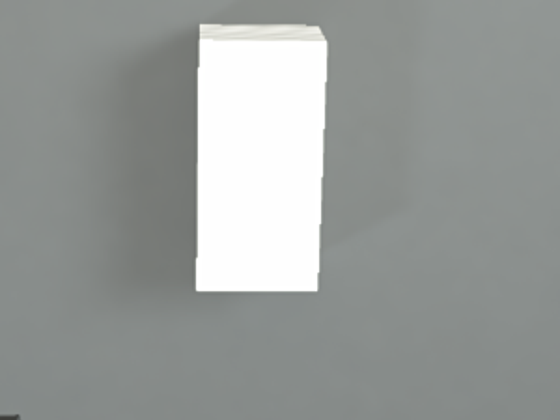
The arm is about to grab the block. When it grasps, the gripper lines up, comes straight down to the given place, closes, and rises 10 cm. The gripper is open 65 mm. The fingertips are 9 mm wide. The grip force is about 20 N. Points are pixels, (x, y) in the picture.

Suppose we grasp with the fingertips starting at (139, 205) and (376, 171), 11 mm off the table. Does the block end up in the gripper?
Yes.
